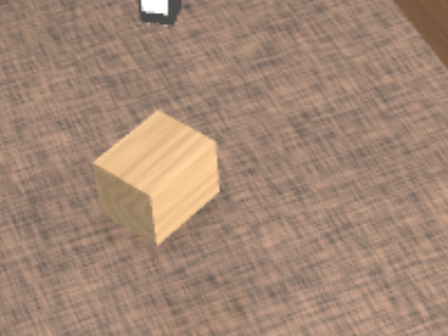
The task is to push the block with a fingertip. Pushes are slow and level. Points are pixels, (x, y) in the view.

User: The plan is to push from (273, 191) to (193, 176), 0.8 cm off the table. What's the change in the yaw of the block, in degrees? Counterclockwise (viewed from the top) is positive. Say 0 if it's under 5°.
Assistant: 21
